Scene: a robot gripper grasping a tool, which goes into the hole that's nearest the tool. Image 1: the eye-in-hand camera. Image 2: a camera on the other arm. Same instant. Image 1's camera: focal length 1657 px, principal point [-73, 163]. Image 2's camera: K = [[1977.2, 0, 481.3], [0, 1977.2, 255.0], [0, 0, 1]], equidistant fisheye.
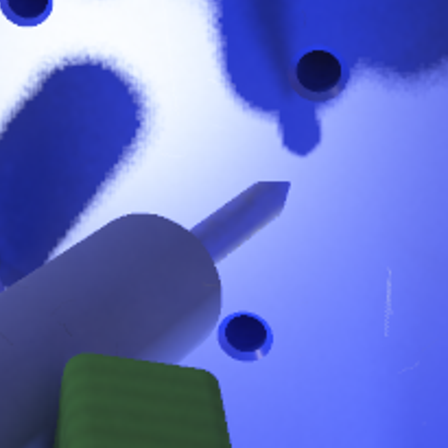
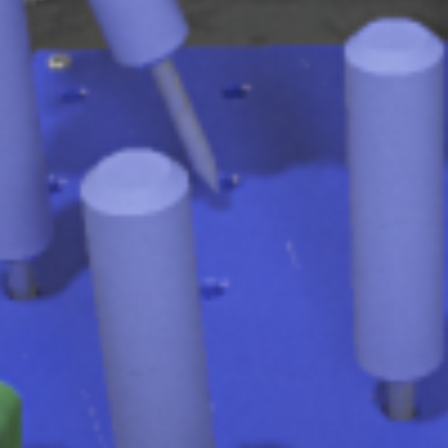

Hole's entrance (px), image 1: [318, 73]
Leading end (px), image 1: [287, 183]
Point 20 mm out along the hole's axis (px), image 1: [299, 142]
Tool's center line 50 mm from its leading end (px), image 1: [29, 376]
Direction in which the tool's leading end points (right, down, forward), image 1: [0.55, -0.27, 0.79]
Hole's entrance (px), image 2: [222, 181]
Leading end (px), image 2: [216, 192]
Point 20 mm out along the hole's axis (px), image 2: [214, 79]
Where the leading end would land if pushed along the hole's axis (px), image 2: [218, 215]
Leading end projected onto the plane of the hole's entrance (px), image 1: [292, 166]
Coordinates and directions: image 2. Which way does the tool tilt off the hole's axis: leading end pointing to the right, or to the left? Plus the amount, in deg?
Right, 16.4 deg
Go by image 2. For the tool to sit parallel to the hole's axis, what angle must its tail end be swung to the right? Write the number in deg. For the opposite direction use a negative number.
16.4
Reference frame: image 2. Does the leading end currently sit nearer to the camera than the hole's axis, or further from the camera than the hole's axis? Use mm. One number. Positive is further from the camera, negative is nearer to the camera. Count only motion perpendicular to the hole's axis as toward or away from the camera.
-10
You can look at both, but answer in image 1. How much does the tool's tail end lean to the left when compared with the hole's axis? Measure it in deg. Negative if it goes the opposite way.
16.4
